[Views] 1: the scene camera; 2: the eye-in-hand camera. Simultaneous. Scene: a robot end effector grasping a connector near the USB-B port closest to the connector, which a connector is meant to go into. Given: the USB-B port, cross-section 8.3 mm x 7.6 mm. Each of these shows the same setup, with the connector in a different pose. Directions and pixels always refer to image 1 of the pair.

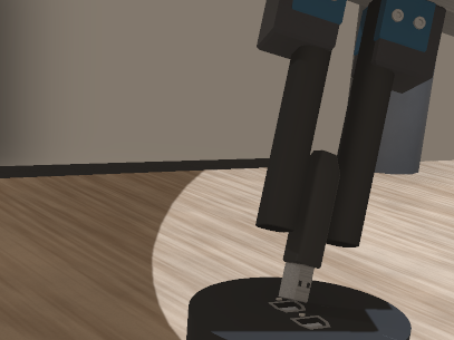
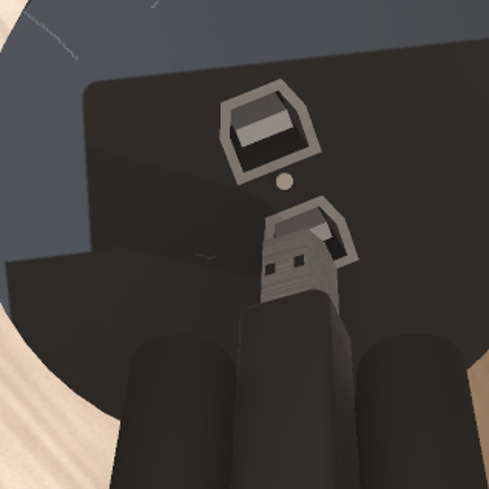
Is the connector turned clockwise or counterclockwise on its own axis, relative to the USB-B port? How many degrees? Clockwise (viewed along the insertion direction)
Counterclockwise, 3°
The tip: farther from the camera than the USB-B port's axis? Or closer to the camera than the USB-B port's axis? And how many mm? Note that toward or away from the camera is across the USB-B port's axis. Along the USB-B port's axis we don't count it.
Farther, 1 mm
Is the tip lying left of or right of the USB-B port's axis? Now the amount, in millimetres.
Right, 2 mm
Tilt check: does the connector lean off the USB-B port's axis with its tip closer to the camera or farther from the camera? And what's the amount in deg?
Closer, 20°
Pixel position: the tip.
[294, 300]
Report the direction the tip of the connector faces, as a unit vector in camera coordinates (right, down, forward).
[-0.20, 0.98, -0.03]

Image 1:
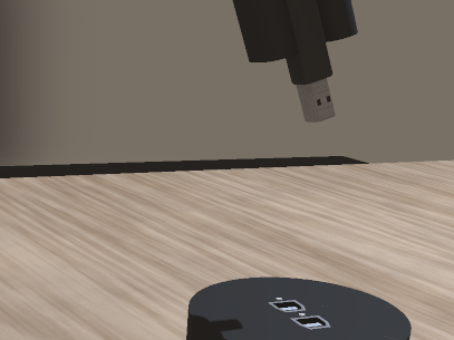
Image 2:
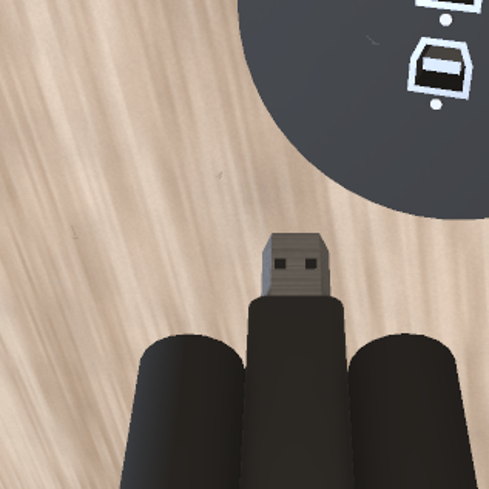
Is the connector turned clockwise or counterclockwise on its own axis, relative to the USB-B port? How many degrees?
0°
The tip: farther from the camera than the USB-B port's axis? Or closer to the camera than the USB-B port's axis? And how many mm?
Farther, 1 mm
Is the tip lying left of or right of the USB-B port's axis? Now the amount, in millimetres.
Right, 4 mm
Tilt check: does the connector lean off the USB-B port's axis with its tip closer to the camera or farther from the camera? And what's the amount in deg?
Farther, 6°
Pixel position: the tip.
[321, 118]
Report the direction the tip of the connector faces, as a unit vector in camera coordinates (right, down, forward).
[0.24, 0.89, 0.39]

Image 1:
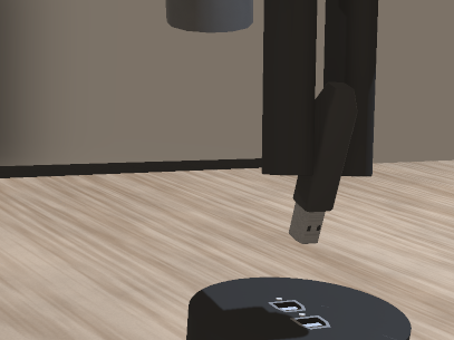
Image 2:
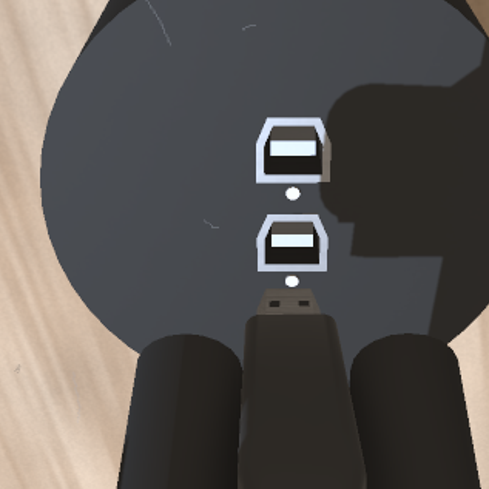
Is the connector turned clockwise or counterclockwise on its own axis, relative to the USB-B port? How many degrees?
0°
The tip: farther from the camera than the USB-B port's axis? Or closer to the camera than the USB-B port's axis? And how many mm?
Closer, 3 mm
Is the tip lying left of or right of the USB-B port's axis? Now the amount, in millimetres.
Right, 3 mm
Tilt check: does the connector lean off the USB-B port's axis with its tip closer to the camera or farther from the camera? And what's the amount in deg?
Farther, 12°
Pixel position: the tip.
[304, 238]
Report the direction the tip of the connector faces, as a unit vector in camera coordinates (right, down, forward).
[-0.21, 0.84, 0.49]
